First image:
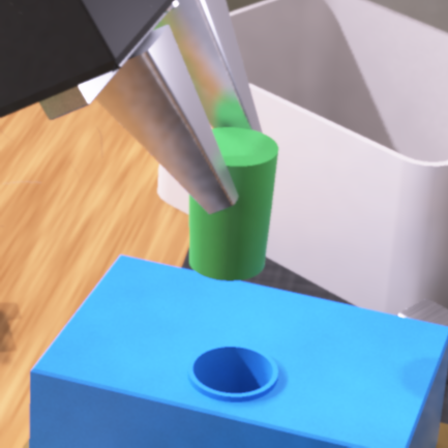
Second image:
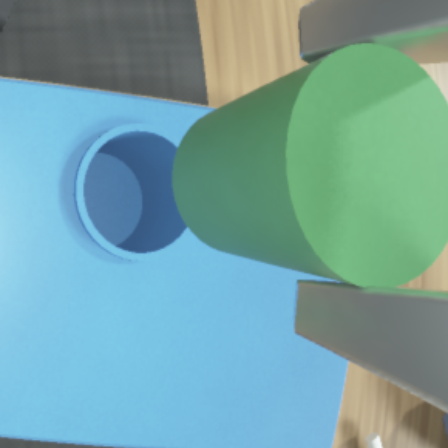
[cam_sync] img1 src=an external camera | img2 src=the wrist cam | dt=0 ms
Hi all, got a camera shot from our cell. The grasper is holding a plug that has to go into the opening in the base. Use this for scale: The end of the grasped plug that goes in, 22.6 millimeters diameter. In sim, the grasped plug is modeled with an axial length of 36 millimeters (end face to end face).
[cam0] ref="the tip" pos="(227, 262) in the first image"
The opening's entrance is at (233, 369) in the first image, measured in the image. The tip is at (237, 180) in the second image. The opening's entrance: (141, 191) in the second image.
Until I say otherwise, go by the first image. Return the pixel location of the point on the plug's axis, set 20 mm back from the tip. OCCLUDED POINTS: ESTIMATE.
(231, 198)
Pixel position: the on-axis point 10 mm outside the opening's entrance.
(235, 340)
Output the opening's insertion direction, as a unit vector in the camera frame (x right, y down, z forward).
[-0.10, 0.90, 0.42]
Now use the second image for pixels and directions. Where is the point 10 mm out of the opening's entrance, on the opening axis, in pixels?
(158, 188)
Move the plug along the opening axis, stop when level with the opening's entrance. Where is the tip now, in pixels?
(161, 194)
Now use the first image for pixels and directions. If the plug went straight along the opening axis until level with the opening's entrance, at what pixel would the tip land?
(219, 366)
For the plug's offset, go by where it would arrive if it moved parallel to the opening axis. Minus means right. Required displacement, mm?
-4 mm
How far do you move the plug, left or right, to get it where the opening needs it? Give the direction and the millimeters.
4 mm right
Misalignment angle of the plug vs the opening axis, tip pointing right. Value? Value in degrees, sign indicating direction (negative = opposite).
0
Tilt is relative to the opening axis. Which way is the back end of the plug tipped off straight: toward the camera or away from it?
The back end is tipped away from the camera.
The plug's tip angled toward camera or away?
toward
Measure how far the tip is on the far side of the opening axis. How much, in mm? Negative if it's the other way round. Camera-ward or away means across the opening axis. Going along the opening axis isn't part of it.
1
